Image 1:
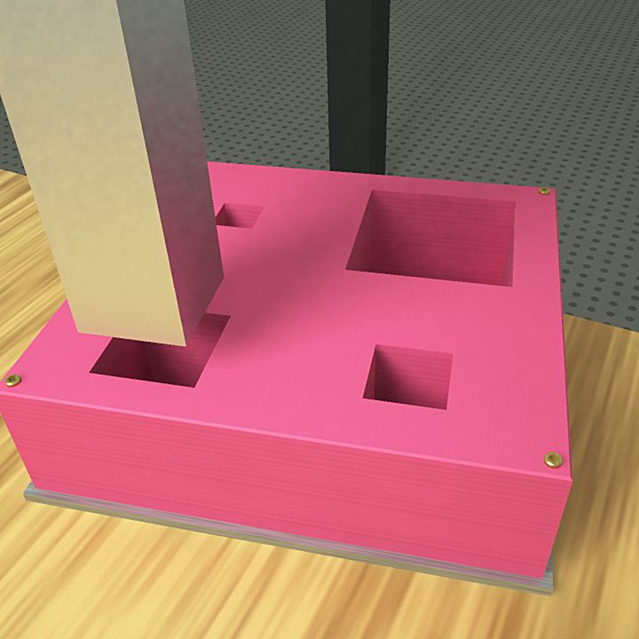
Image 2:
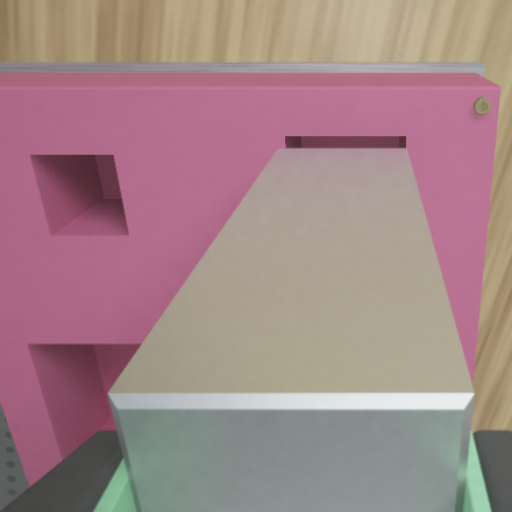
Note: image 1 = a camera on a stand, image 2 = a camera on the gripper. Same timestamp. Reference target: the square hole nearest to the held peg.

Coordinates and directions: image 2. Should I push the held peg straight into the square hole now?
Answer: Yes. It's lined up and straight, so guide it straight in.
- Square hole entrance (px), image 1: (162, 343)
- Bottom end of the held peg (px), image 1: (154, 306)
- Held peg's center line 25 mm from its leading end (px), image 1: (141, 246)
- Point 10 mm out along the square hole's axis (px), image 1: (157, 321)
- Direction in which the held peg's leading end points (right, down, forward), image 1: [0.03, 0.77, 0.64]
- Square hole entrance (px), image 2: (346, 196)
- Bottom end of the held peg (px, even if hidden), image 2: (344, 210)
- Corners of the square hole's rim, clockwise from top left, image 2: (284, 136), (406, 136), (403, 251), (292, 251)
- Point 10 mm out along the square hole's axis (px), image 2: (345, 204)
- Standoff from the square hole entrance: 17.0 mm
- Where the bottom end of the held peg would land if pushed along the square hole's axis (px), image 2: (345, 196)
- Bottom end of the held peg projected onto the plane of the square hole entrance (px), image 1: (163, 343)
